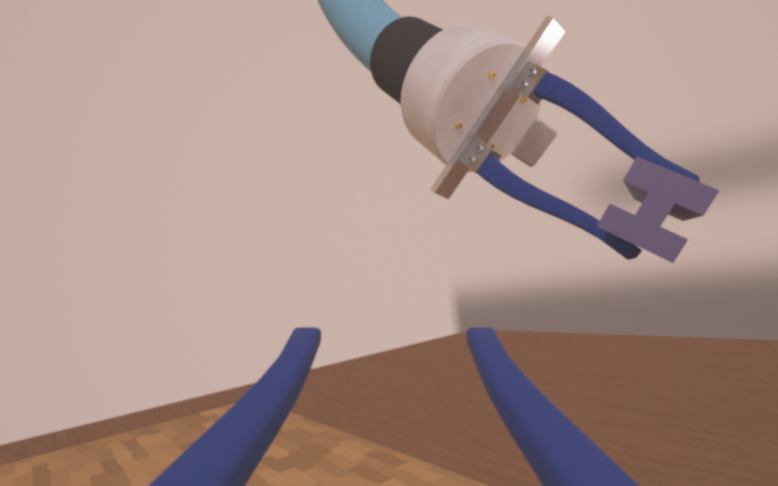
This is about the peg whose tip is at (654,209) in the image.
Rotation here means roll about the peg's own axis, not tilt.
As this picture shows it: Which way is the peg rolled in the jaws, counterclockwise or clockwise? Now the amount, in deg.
9° counterclockwise
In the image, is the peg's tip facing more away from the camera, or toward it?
toward
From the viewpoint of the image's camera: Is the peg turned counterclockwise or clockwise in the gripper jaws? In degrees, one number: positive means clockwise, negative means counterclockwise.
-9
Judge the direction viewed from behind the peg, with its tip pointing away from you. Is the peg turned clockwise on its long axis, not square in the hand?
yes
